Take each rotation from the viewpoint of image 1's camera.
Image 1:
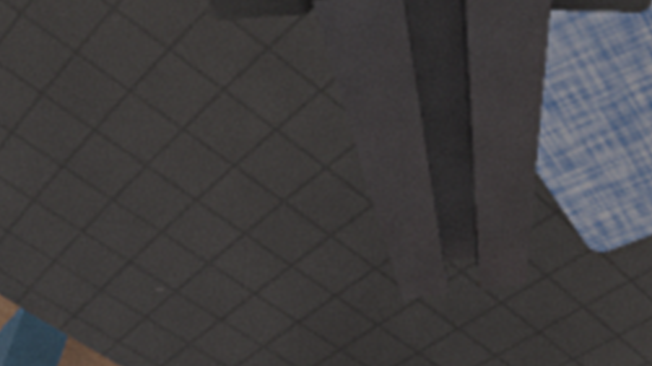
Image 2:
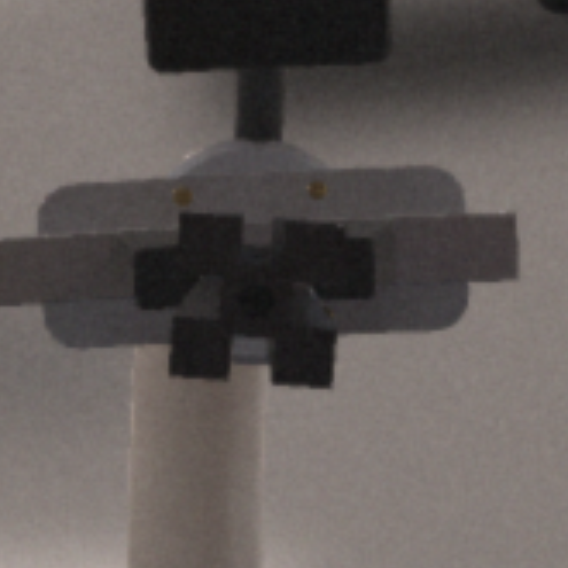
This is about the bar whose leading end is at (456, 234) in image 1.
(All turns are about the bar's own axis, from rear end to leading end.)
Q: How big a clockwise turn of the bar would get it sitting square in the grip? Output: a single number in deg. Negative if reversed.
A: 8

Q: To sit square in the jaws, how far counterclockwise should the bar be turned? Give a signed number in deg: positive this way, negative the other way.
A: -8
